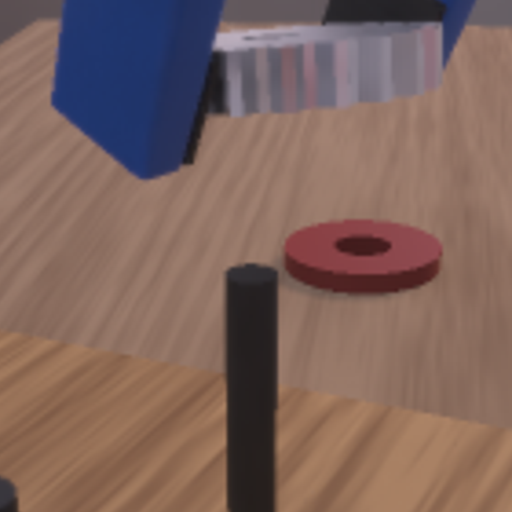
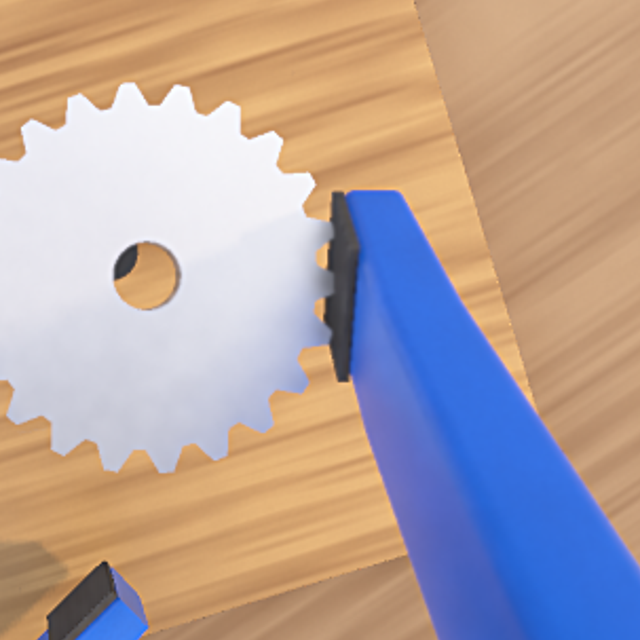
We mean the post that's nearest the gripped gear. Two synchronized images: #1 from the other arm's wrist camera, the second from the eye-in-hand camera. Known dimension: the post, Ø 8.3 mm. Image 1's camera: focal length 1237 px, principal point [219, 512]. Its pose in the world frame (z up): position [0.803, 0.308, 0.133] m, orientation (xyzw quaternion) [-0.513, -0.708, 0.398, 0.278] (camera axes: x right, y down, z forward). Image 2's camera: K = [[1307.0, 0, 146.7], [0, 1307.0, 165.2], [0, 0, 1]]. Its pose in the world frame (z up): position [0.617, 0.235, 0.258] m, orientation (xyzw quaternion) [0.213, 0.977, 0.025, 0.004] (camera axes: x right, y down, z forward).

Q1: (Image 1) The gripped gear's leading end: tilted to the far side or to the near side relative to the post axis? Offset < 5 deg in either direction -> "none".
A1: near side

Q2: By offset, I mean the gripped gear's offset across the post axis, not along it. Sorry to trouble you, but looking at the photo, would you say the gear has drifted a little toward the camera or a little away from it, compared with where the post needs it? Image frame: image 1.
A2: away

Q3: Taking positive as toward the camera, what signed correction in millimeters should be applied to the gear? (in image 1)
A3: +3.7 mm

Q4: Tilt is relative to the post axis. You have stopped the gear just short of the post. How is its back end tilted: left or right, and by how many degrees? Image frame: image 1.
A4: Left, 4°

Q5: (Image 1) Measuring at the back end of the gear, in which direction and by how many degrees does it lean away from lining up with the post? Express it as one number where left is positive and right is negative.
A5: +4°
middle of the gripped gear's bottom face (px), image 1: [273, 95]
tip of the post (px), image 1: [251, 273]
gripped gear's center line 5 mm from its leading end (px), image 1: [271, 58]
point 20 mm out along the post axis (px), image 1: [251, 142]
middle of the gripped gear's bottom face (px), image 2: [143, 276]
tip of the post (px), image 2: [110, 253]
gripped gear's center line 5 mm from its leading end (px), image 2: [145, 275]
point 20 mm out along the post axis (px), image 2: [106, 270]
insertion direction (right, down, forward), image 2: [0.00, -0.05, 1.00]
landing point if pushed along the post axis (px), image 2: [143, 252]
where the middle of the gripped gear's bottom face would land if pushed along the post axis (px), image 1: [272, 264]
